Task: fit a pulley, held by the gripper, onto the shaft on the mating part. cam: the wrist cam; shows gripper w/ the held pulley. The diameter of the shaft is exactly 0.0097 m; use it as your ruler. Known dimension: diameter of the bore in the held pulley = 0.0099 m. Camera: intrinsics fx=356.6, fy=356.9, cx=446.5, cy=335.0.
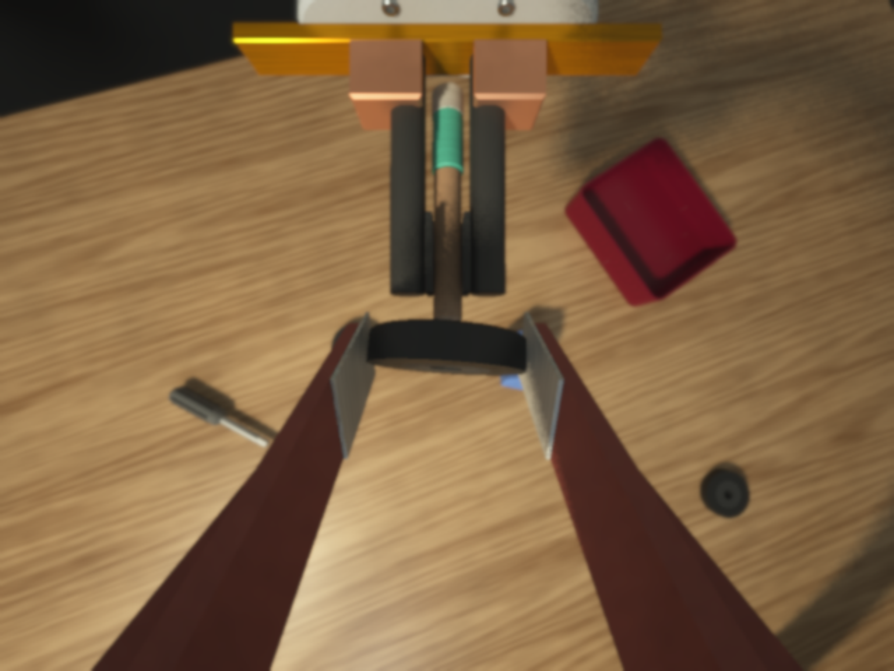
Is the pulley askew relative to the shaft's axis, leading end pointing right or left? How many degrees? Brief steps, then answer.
Leading end at (448, 335)
10 mm back along its center line: (445, 368)
If it were straight, that would be at (448, 368)
The difference has a component of 2.2 px left
At about 3.32 px/mm, that's 2.2 / 3.32 = 0.7 mm
Its rear end leans asin(0.7 / 10) = 4° that way, so its leading end points right
So: 4 deg right

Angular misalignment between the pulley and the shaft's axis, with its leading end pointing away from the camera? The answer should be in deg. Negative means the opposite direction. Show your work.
If it were straight, the pulley would be seen about 82° from end-on
It's seen about 80° from end-on
Its rear end leans 82 - 80 = 2° towards the camera, so its leading end points away from the camera
So: +2
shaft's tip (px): (447, 320)
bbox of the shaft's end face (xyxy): [435, 318, 460, 322]
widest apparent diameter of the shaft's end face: 25 px
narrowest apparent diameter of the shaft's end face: 4 px
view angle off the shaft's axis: 80 deg
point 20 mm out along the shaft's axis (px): (447, 381)
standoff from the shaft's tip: 6.2 mm
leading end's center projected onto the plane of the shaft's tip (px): (448, 315)
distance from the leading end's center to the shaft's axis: 8.2 mm
